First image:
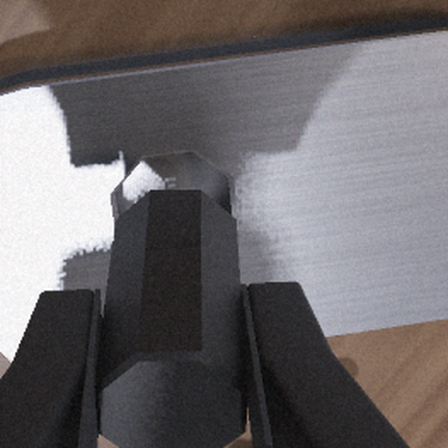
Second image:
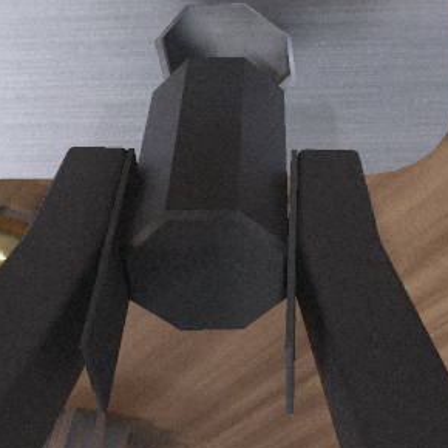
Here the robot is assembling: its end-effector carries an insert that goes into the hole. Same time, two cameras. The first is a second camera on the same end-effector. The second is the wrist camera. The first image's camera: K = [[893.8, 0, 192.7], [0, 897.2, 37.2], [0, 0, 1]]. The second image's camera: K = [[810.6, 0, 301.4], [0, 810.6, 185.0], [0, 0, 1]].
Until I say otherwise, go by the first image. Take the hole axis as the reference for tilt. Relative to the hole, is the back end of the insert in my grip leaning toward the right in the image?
No
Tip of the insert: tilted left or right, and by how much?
Right by 7°
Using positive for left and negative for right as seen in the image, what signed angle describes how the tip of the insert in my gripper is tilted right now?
-7°
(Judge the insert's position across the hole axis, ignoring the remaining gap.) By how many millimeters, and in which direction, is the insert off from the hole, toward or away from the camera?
1.0 mm toward the camera
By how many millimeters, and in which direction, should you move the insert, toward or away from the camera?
1.0 mm away from the camera
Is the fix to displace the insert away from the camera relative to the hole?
Yes
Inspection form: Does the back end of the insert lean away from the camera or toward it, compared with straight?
The back end leans 7° away from the camera.
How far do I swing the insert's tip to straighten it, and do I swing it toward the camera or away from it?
7°, away from the camera
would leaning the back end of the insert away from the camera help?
no
